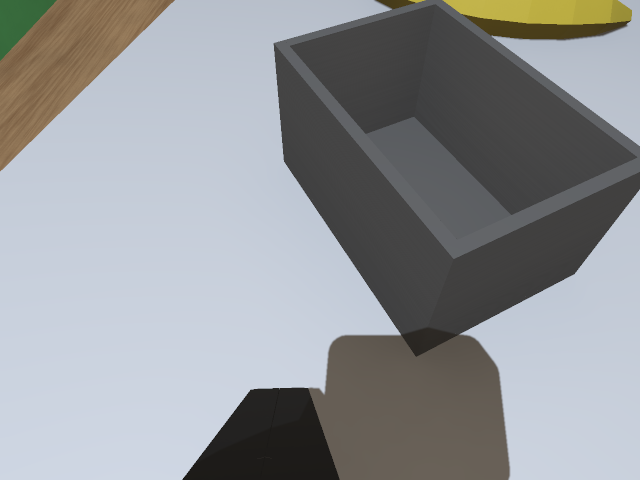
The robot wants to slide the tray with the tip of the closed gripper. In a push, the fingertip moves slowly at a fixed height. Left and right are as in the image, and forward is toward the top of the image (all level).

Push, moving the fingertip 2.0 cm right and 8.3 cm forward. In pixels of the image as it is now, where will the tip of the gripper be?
[346, 171]

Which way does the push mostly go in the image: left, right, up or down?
up

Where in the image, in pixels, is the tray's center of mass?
[425, 171]

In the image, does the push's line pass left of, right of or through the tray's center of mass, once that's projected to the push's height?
Left of it

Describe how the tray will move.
It slides, and turns clockwise by about 15° (seen from above).

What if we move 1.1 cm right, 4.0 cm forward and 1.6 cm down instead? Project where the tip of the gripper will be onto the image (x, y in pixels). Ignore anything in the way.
[322, 293]
